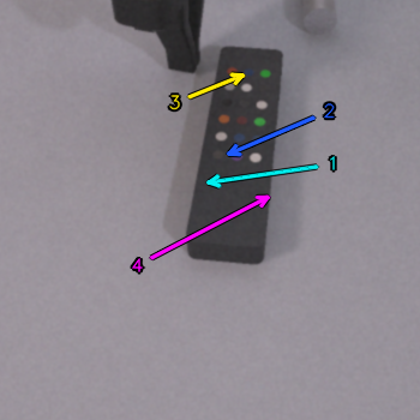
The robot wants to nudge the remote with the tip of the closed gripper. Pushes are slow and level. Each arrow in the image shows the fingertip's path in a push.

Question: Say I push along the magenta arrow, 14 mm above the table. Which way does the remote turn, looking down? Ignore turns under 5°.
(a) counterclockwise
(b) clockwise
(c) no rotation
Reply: a
